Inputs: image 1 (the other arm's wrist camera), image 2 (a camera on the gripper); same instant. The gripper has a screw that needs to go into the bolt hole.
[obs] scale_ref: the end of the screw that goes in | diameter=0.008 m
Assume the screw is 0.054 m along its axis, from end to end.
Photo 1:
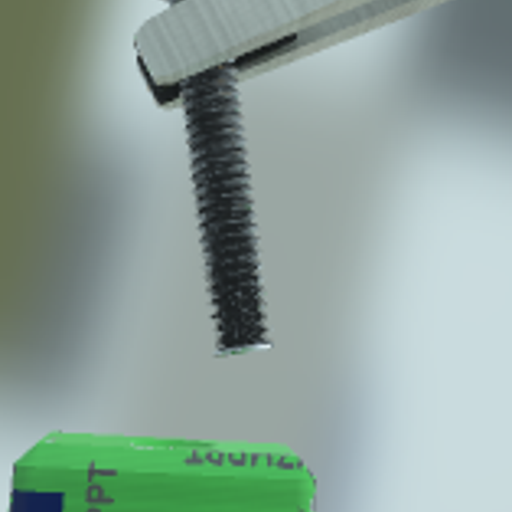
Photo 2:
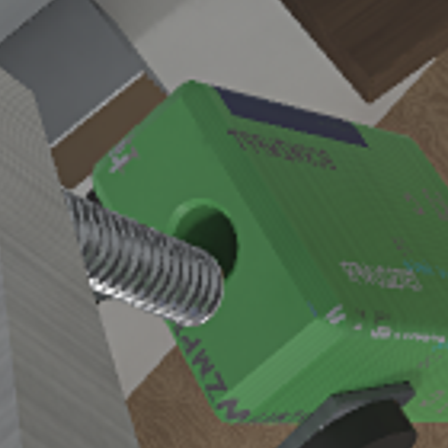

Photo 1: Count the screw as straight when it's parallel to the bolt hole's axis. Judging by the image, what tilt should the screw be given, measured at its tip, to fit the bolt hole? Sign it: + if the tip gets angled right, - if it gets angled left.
-12°
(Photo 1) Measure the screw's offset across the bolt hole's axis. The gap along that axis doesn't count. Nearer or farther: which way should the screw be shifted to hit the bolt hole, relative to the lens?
Nearer
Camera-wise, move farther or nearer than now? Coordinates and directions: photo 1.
Nearer
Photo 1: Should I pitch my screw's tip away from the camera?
Yes.
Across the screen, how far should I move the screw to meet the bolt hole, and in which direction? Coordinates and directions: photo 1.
7.8 mm to the left
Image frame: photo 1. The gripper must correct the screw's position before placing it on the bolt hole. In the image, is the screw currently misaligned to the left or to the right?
To the right
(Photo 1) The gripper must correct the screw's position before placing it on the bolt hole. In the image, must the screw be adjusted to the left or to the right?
To the left
